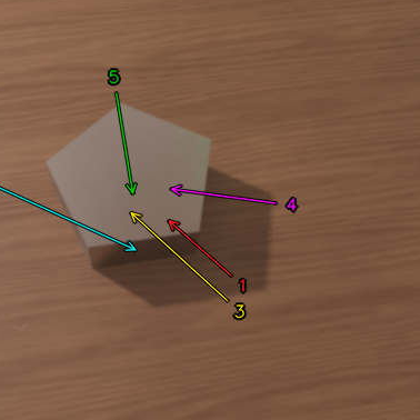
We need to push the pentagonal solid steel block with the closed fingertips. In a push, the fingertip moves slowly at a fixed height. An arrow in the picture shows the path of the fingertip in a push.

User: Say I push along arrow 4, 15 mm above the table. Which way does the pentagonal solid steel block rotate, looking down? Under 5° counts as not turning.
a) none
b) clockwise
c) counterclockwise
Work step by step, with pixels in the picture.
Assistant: The push goes from (275, 203) to (171, 189).
In the picture, it goes mostly left.
The center of mass is at (133, 186). Projected to the push's height, it's at (133, 181).
The push's line passes through the center of mass.
Pushing left, through the center of mass, slides it with almost no turn.
Answer: a
